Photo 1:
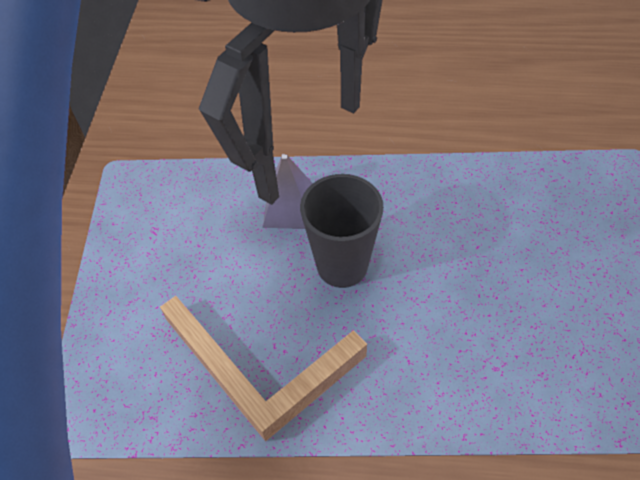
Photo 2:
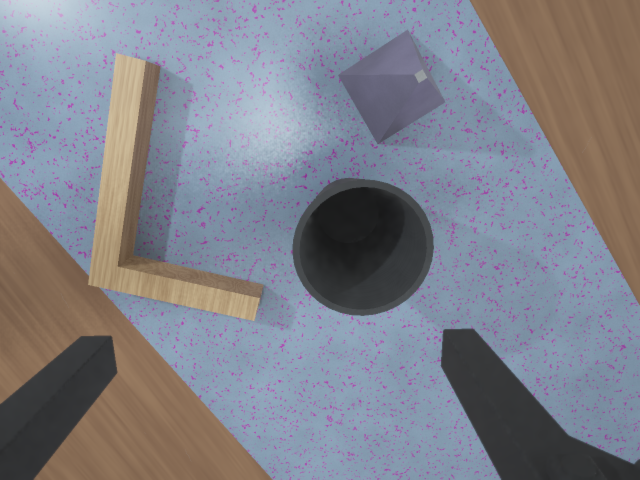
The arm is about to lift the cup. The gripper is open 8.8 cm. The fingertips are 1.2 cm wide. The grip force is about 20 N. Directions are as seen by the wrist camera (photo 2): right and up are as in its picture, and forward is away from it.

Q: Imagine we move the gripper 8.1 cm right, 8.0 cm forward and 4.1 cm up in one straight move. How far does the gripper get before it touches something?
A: All the way

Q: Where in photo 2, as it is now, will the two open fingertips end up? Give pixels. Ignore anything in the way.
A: (378, 218) and (572, 214)

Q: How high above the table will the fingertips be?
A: 11.0 cm
